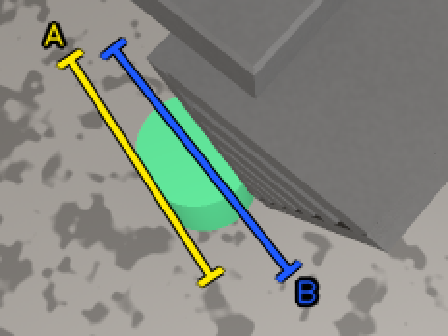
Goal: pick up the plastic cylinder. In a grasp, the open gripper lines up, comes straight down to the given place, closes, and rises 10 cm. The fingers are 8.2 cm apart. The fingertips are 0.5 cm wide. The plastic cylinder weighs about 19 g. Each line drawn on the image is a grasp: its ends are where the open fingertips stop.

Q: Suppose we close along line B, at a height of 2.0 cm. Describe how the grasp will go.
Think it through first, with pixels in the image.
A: Open fingertips: (113, 48) and (288, 271)
Way in: clear.
The fingers overlap it by 0.5 cm from their tips.
Width at the pads: 3.1 cm
Once gripped, the pads press on it head-on.
Weight: about 19 g
Center of mass: (200, 165), 0.0 cm horizontally from the middle of where it's gripped
The pads can hold that.
Answer: It's held firmly, and lifts cleanly.
